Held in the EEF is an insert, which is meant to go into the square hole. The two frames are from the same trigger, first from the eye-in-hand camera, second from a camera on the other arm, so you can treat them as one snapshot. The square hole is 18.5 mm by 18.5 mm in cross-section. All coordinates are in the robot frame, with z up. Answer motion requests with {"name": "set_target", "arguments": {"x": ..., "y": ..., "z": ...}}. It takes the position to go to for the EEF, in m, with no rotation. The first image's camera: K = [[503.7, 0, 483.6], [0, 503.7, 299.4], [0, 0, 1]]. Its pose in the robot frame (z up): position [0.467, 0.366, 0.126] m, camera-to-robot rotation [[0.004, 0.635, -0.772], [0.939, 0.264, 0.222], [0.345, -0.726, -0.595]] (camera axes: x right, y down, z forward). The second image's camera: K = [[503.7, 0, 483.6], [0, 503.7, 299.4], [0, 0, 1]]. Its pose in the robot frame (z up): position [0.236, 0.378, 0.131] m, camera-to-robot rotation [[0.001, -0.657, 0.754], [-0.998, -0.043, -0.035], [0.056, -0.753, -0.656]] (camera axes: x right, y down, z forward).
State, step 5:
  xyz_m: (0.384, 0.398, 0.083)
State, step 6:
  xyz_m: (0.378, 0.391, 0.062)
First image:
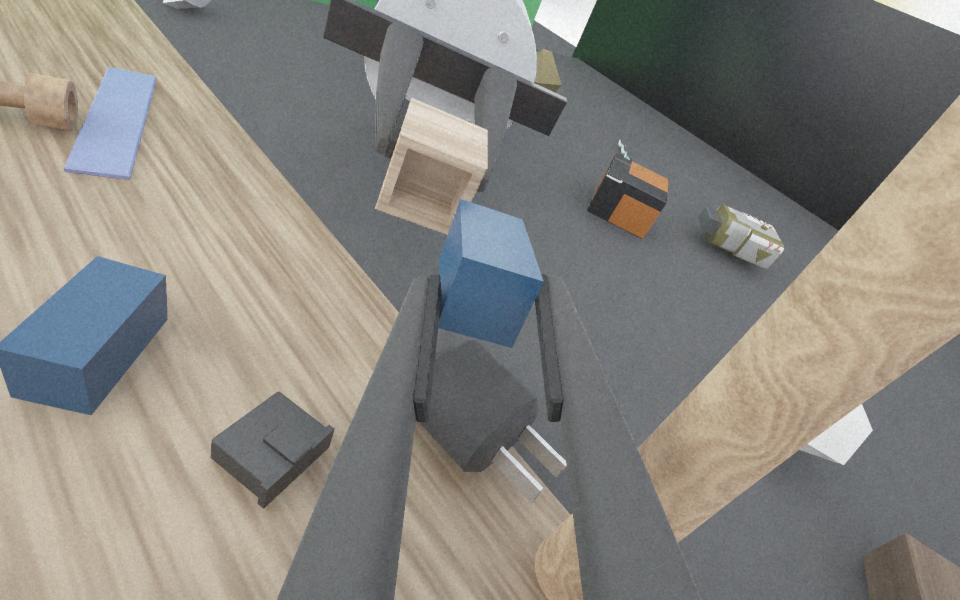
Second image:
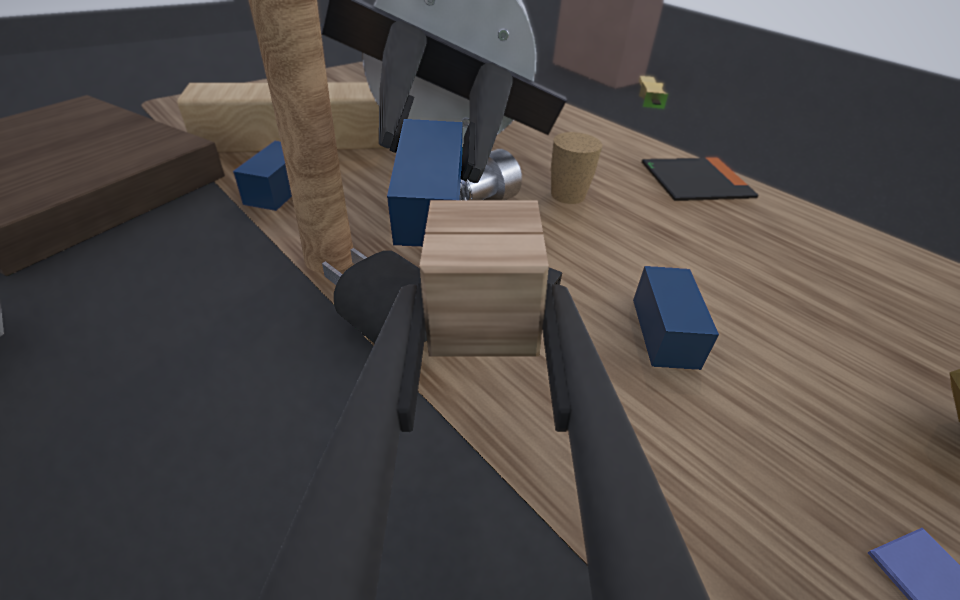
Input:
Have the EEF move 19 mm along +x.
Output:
{"name": "set_target", "arguments": {"x": 0.397, "y": 0.391, "z": 0.062}}
